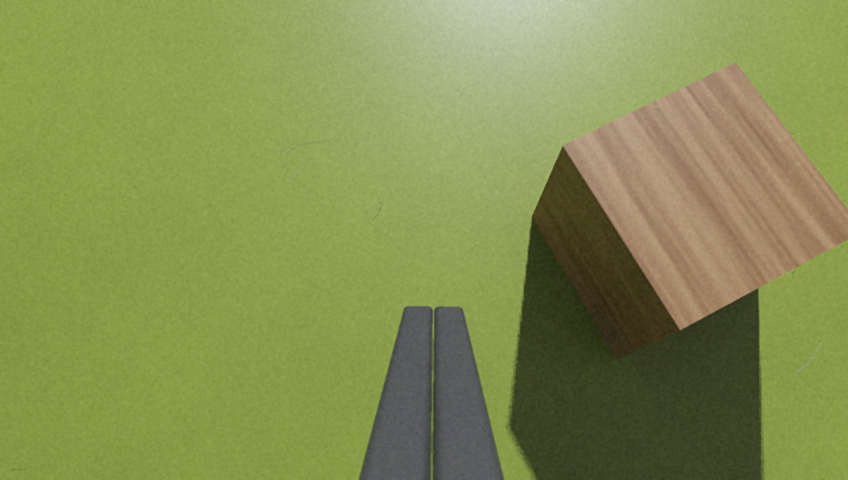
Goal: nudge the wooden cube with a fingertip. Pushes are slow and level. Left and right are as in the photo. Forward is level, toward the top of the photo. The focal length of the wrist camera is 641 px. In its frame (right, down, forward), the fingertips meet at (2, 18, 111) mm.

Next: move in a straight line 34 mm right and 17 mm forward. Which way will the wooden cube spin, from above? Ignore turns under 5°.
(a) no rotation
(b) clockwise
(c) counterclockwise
a

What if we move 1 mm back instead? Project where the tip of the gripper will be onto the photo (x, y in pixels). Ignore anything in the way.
(433, 350)

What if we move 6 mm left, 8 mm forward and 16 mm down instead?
(404, 315)
